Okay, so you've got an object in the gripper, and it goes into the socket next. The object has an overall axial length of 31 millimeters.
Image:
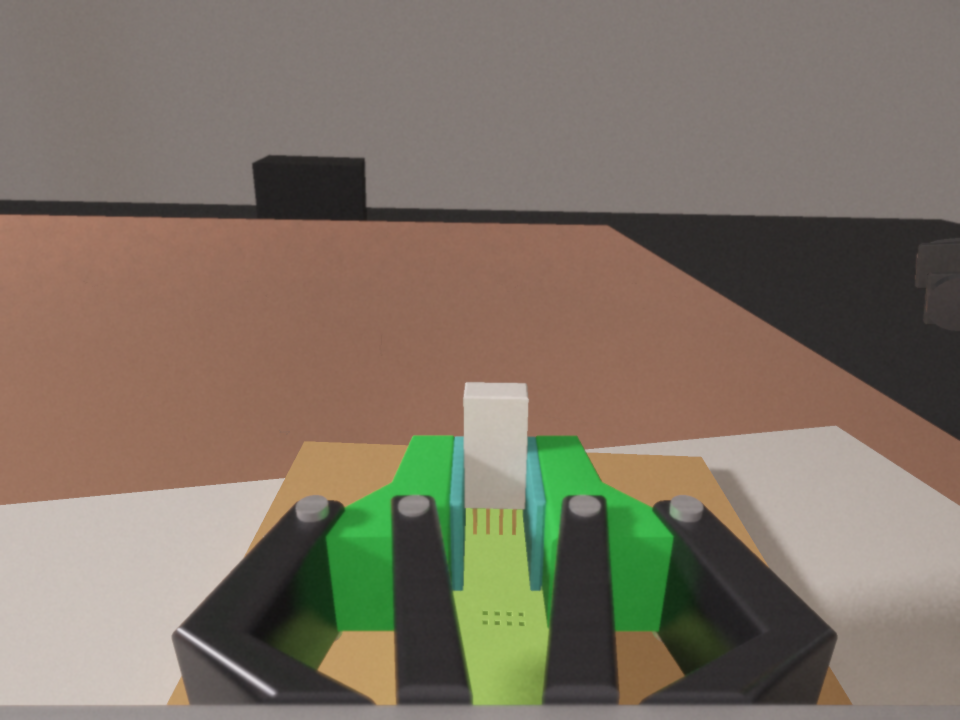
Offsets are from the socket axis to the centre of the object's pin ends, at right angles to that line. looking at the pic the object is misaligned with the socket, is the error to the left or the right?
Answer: to the left
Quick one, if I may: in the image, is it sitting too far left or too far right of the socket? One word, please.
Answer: left
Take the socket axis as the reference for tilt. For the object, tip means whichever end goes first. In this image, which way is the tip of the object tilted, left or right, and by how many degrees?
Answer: Right, 2 degrees
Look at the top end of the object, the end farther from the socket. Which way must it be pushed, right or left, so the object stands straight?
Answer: Right
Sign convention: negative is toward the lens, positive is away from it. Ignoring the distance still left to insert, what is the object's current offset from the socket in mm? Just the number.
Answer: 1
